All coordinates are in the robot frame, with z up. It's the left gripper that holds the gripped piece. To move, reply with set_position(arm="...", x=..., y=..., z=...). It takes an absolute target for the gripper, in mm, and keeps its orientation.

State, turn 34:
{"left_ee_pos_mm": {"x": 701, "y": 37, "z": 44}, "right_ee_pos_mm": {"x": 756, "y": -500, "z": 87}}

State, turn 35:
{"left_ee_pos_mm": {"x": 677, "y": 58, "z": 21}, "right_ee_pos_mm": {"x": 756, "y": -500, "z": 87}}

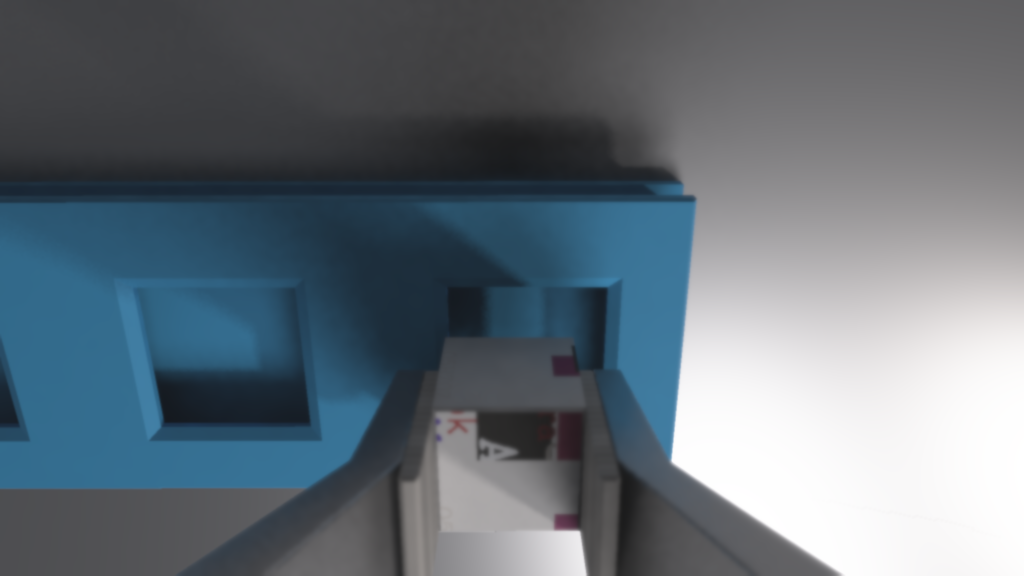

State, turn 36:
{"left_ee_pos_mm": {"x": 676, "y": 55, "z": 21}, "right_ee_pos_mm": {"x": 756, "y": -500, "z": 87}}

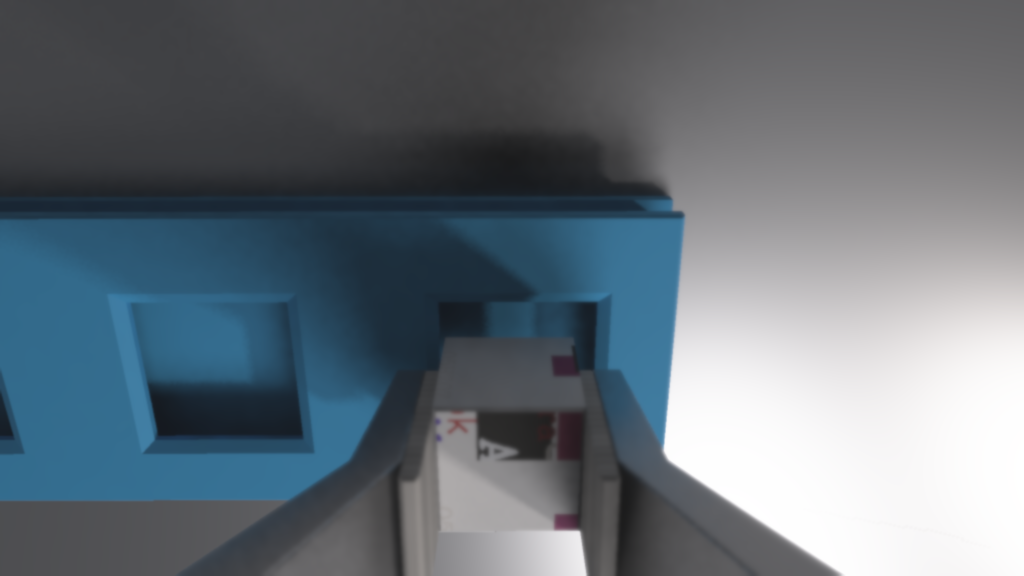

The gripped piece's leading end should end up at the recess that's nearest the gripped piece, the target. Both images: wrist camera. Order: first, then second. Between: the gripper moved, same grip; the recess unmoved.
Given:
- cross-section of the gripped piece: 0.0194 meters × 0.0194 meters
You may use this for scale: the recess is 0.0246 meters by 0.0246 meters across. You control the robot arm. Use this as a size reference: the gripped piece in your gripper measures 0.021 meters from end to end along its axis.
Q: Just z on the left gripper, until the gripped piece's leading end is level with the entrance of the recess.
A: set_position(arm="left", x=676, y=55, z=20)
